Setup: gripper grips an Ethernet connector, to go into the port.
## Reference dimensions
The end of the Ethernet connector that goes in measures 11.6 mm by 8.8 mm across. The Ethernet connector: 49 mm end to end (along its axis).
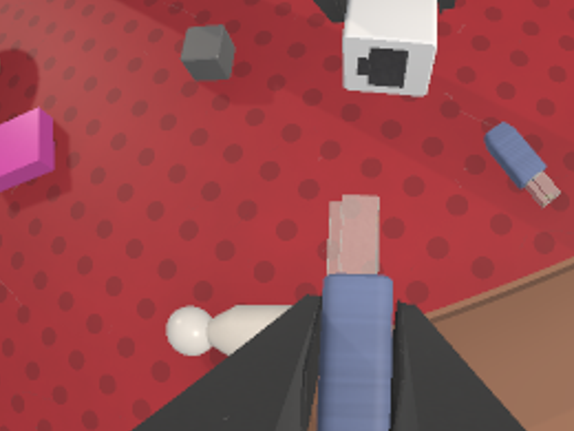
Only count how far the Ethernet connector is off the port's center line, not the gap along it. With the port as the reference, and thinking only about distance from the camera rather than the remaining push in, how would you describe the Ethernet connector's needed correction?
Closer to the camera
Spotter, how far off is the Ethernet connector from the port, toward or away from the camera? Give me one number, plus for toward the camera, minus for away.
-10.4 mm
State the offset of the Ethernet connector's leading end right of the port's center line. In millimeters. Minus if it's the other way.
-2.8
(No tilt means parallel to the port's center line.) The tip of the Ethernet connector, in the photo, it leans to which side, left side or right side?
left
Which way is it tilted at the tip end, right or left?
left
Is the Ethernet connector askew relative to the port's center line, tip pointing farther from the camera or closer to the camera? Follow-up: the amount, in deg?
0°
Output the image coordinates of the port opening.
[387, 68]
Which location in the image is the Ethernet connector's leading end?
[360, 206]
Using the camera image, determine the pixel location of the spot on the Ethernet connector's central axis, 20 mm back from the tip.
[356, 312]
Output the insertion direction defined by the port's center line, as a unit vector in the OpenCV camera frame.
[0.09, -0.90, 0.44]
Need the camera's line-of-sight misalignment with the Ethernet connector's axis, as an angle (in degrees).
69
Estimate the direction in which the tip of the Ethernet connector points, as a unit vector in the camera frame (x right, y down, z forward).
[0.03, -0.90, 0.44]
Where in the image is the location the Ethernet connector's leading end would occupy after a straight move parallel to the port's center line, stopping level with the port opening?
[370, 97]
